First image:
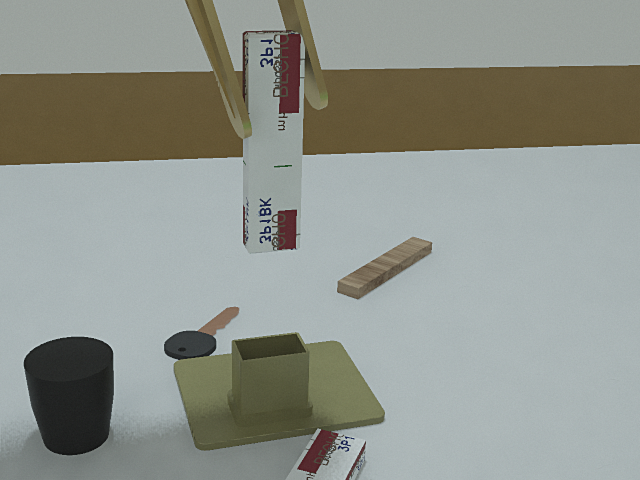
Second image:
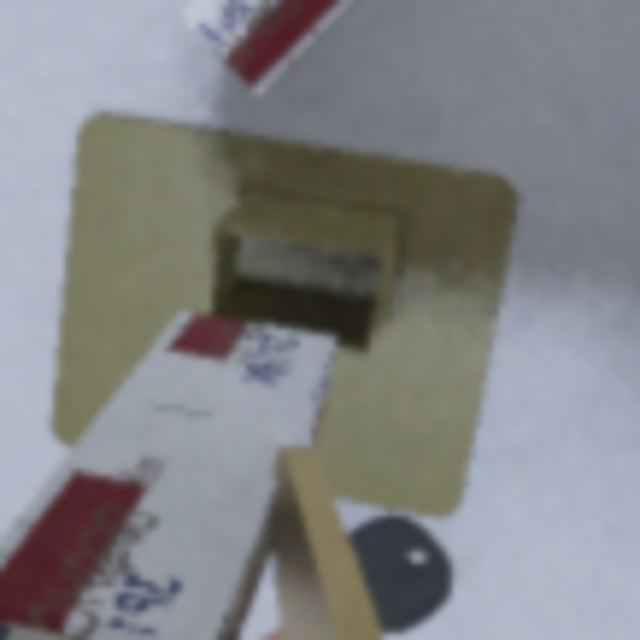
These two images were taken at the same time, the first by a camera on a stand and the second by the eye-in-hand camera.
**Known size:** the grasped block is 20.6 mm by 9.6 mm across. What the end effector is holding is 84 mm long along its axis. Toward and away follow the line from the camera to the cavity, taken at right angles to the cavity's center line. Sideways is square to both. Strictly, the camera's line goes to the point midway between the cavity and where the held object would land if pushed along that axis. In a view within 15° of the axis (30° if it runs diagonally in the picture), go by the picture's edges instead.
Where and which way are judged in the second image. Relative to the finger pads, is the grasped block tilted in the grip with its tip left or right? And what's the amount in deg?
Right, 16 degrees
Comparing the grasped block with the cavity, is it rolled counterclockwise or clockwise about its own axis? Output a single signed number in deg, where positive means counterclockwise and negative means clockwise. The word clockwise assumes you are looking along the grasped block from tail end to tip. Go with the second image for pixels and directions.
0
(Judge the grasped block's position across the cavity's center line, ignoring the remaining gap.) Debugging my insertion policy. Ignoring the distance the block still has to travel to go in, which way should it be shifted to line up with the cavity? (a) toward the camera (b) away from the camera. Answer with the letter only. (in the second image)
b
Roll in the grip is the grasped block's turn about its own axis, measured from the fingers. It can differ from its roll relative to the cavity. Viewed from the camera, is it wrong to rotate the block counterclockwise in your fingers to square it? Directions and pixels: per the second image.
No
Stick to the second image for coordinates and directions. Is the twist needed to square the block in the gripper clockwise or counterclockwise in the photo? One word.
counterclockwise
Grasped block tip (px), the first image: [271, 247]
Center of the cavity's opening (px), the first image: [270, 346]
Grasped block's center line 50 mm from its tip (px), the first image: [272, 124]
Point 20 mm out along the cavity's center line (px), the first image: [270, 304]
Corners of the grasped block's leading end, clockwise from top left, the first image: [245, 245], [291, 241], [297, 249], [250, 253]
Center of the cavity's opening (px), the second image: [294, 291]
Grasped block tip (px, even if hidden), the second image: [254, 356]
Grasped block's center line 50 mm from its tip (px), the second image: [169, 510]
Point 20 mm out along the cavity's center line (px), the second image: [275, 326]
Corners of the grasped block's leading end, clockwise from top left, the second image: [189, 316], [329, 341], [320, 397], [182, 371]
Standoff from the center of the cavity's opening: 47.2 mm
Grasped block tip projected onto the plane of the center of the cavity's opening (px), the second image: [303, 268]
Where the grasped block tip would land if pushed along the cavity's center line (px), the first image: [270, 351]
